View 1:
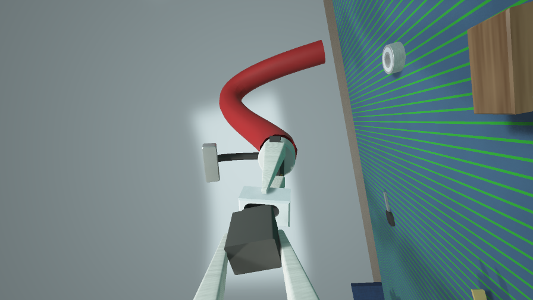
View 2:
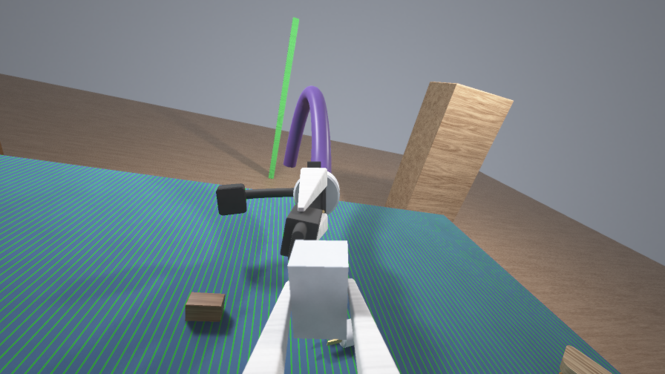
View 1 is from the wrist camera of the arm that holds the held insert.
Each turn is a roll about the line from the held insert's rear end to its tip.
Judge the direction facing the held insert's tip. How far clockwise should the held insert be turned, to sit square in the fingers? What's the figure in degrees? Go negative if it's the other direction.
-12

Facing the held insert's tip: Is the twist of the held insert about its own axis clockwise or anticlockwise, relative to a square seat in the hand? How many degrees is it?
clockwise, 12°
